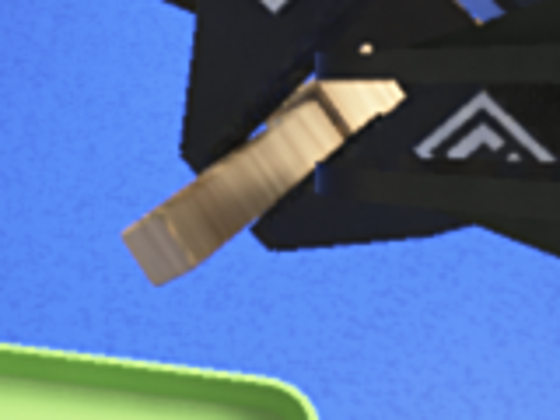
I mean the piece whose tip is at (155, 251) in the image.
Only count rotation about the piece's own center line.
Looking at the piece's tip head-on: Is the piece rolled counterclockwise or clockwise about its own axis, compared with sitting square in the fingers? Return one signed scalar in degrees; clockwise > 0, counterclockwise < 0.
+12
